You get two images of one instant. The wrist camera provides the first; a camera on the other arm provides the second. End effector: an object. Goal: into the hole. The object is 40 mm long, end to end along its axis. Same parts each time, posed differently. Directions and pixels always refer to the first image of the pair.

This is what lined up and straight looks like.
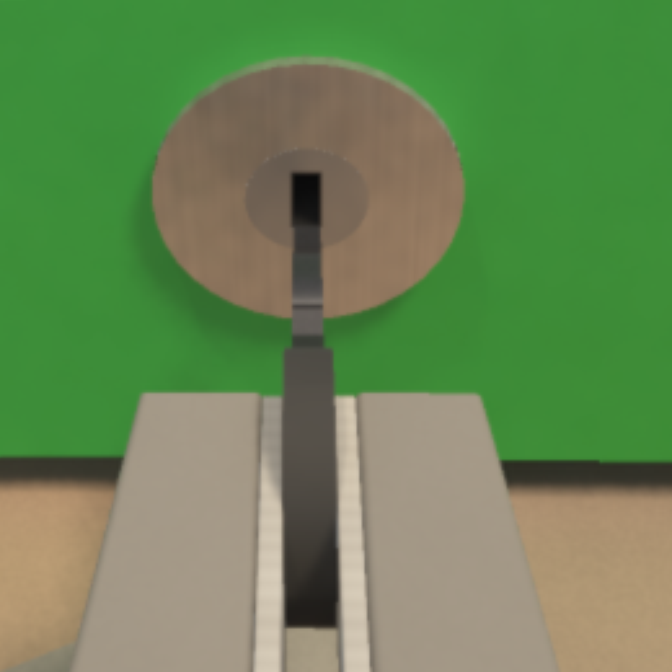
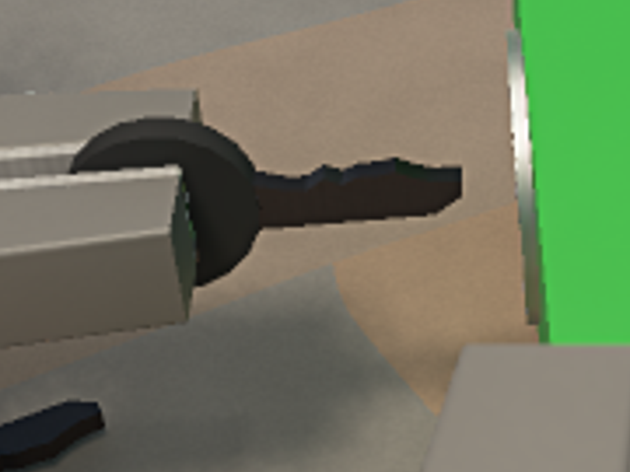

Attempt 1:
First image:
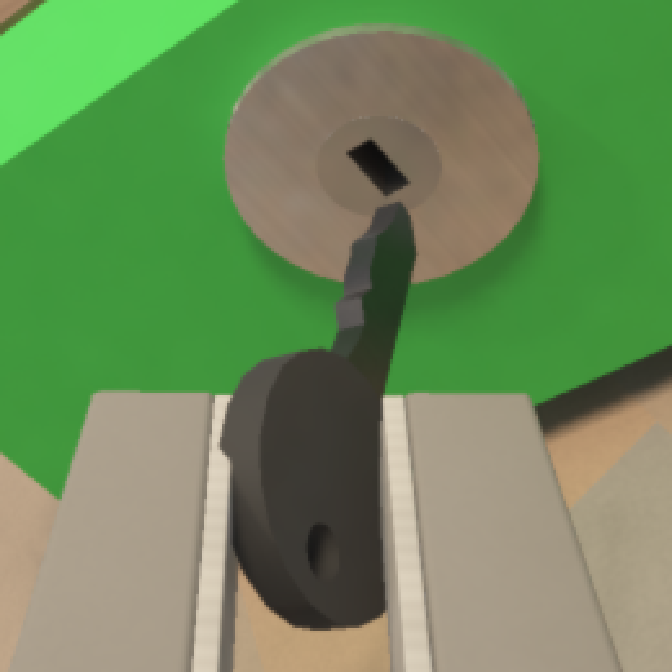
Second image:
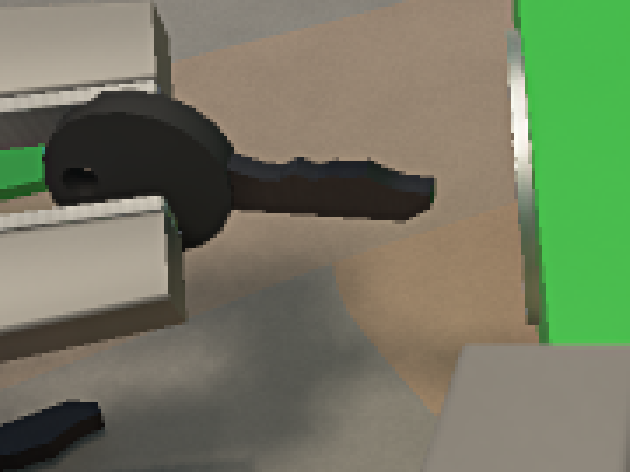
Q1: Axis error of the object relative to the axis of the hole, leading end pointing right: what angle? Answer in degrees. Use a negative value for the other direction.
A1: 11

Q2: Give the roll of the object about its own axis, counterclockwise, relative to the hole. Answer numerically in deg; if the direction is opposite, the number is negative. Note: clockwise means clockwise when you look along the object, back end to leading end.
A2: -6

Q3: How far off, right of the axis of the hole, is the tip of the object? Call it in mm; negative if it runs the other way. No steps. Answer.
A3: 1

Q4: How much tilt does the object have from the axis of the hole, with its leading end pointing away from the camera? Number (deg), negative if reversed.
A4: -5

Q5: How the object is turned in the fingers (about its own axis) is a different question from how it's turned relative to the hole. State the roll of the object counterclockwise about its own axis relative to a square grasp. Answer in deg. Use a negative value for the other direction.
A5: 32

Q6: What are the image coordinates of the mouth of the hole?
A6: (378, 167)

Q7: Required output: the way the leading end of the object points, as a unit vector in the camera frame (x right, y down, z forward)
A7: [0.28, -0.63, 0.73]

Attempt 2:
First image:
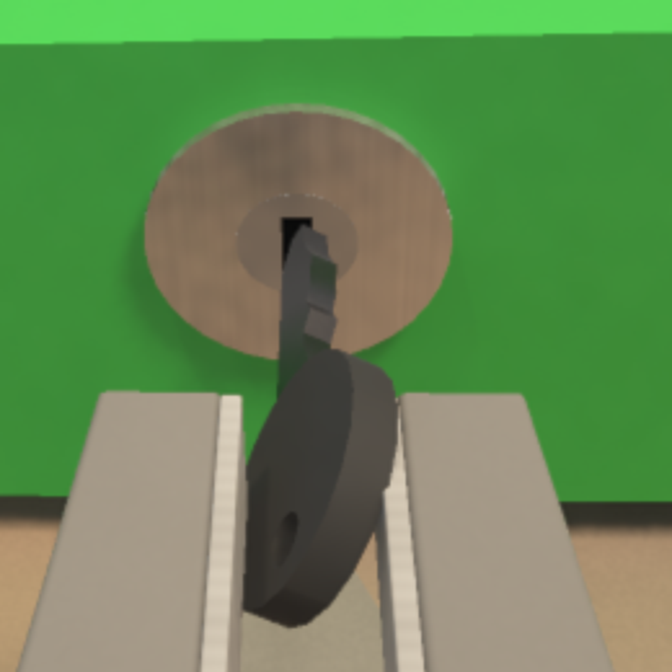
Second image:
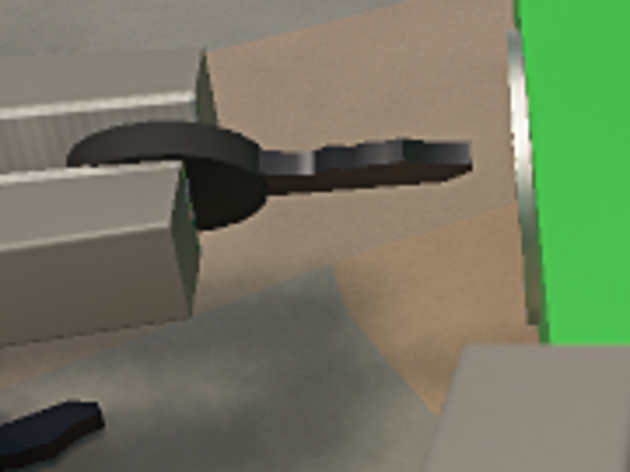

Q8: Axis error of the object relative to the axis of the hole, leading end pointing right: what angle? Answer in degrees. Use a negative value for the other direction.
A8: 1

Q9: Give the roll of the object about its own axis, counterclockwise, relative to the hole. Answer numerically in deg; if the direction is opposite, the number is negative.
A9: -29

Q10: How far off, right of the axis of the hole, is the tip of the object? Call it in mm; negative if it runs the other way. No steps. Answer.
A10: 1

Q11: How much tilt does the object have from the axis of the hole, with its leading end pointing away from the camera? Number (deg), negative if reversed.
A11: 0

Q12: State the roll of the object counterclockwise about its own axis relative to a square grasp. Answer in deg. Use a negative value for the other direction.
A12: -29

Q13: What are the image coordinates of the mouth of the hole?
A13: (296, 244)

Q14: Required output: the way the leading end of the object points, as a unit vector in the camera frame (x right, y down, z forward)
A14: [0.07, -0.53, 0.84]

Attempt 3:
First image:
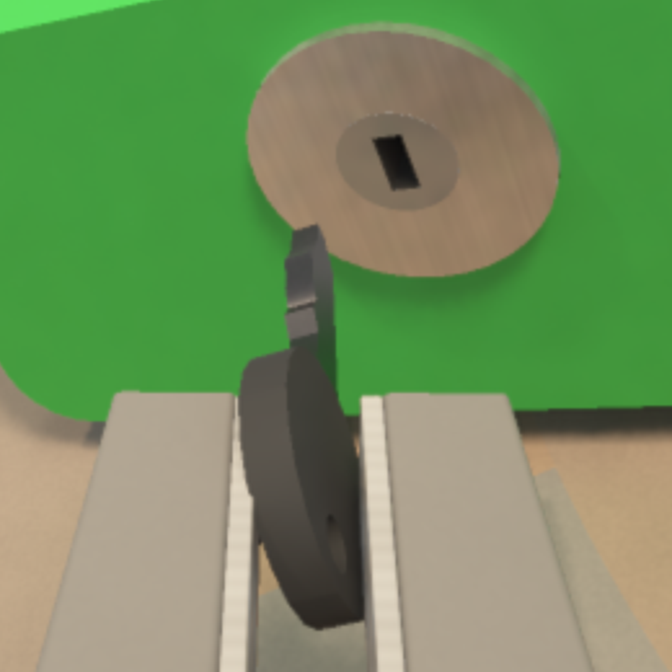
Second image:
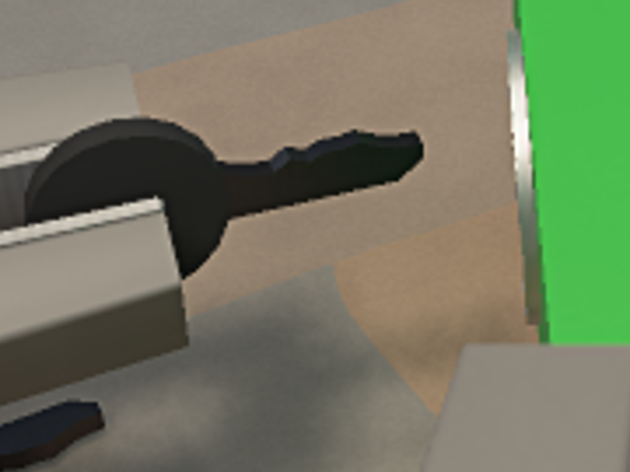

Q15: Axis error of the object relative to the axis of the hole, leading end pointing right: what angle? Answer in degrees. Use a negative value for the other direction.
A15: -12

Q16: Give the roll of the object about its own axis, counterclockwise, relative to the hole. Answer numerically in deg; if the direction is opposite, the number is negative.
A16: 1

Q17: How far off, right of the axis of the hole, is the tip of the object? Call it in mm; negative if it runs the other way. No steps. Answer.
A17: -6

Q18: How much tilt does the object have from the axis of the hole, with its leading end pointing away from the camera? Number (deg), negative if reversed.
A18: 9

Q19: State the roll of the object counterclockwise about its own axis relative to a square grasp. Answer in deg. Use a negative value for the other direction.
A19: 20

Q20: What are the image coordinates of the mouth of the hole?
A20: (396, 163)

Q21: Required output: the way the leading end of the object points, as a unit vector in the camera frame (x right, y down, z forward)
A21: [0.06, -0.54, 0.84]

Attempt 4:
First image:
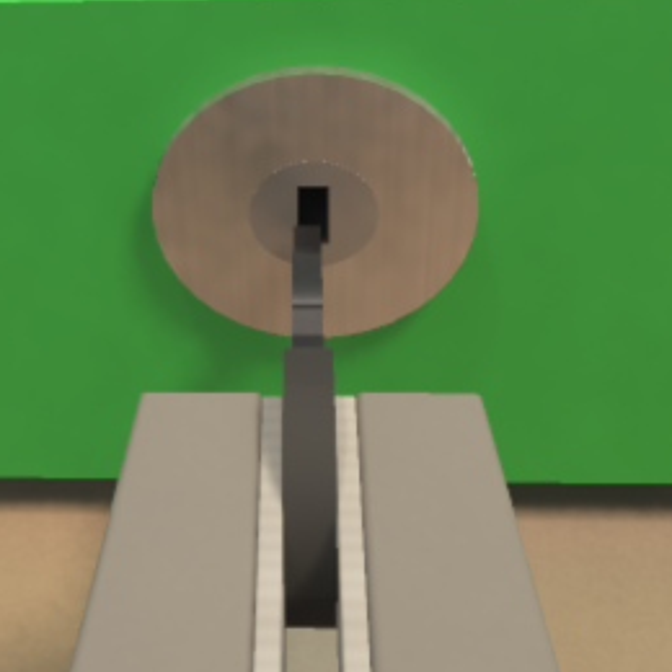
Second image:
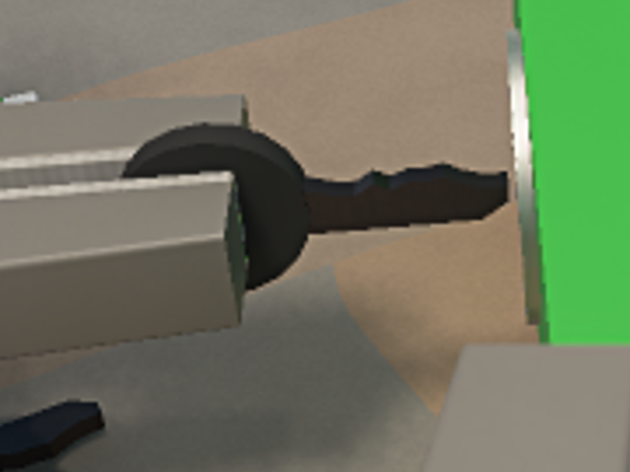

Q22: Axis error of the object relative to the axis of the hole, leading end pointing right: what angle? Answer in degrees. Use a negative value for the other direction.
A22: 0

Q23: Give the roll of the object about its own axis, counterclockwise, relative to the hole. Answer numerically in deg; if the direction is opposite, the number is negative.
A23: 0

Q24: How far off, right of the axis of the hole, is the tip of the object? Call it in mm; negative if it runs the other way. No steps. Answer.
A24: -1

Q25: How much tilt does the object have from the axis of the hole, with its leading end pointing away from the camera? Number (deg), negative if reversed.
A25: 0

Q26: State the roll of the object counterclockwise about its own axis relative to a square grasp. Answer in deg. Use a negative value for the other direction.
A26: 0

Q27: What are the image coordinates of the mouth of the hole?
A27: (313, 215)

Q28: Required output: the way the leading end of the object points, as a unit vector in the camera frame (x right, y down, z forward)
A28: [0.06, -0.54, 0.84]

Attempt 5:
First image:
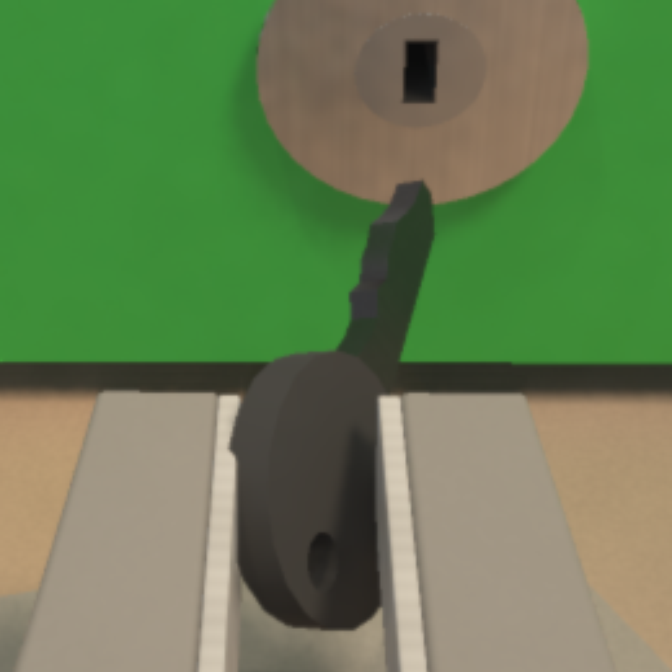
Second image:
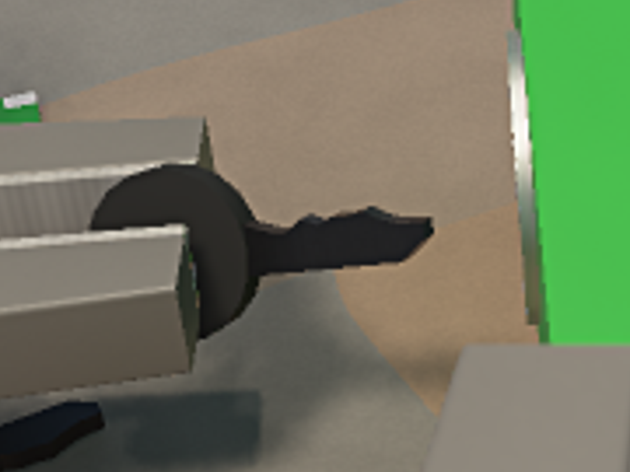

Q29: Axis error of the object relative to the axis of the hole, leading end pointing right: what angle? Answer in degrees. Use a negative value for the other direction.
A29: 19

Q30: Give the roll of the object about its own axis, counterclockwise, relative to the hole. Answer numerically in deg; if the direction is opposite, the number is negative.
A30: 27

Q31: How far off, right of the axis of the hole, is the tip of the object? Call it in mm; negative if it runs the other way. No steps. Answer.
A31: -2

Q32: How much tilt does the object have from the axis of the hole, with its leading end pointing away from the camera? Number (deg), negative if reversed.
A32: -11

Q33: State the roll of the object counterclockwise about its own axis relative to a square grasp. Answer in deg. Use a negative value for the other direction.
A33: 29

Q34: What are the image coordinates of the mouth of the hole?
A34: (420, 71)

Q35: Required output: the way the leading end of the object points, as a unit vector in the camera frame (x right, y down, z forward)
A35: [0.33, -0.70, 0.63]
